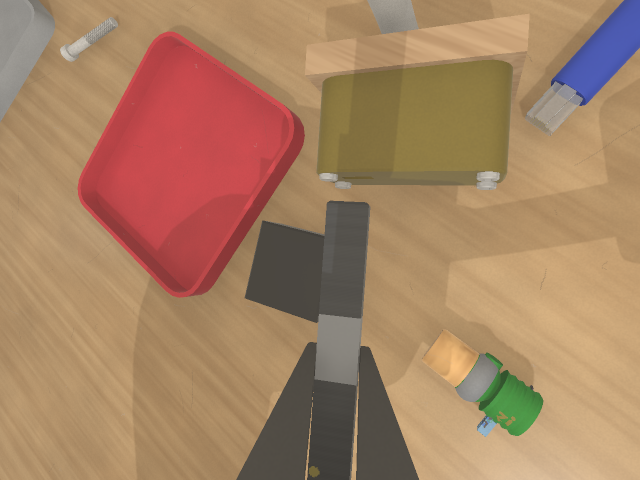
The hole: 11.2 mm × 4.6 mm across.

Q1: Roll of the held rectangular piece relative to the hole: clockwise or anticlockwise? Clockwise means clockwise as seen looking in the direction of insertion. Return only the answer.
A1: clockwise
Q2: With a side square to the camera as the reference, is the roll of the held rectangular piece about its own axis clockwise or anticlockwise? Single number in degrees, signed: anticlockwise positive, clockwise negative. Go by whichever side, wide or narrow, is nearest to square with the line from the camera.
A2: 8.8
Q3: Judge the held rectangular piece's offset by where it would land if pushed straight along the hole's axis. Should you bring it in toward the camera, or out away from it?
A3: Out away from it
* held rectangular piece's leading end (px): (349, 202)
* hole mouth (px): (357, 177)
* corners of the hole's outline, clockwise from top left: (341, 176), (371, 176), (374, 179), (345, 179)
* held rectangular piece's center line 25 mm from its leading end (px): (342, 299)
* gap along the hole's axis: 13.9 mm
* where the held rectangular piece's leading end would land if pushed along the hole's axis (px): (352, 148)
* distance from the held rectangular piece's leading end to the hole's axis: 41.4 mm
